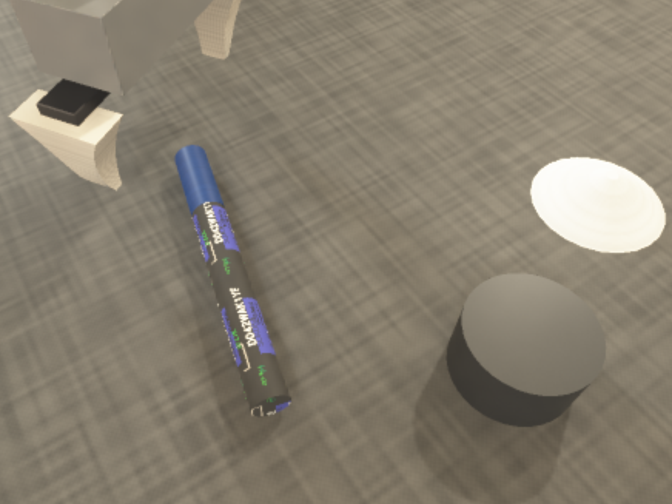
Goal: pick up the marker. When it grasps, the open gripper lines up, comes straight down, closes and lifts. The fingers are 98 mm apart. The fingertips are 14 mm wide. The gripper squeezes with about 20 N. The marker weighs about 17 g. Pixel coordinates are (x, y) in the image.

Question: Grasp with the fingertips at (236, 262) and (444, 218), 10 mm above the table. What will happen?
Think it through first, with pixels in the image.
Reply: Way in: a finger hits the marker at (231, 265).
Answer: A finger hits the marker on the way in.
